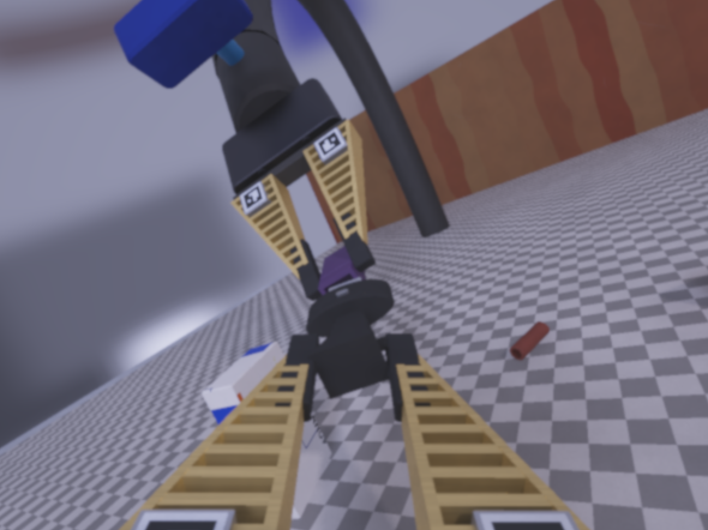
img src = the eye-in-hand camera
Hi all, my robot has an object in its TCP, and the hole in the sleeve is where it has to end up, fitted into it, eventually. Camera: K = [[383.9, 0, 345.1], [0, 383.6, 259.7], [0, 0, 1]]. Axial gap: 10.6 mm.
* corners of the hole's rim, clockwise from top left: [323, 289], [349, 273], [361, 289], [335, 305]
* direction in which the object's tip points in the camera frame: [-0.01, -0.34, 0.94]
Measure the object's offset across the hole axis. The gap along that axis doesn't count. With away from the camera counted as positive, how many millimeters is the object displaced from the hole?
-4.0 mm
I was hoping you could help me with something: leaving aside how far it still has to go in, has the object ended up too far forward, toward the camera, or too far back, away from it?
forward
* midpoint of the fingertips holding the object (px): [352, 341]
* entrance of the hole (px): [342, 289]
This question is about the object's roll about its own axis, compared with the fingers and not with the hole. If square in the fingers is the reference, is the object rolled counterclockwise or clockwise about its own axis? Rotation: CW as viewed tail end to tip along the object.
counterclockwise
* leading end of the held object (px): [348, 291]
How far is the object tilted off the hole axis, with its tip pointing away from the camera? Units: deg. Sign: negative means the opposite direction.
+0.9
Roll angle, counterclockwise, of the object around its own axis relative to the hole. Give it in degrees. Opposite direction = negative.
-11.7
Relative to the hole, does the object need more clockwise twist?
No.
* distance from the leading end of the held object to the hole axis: 4.9 mm
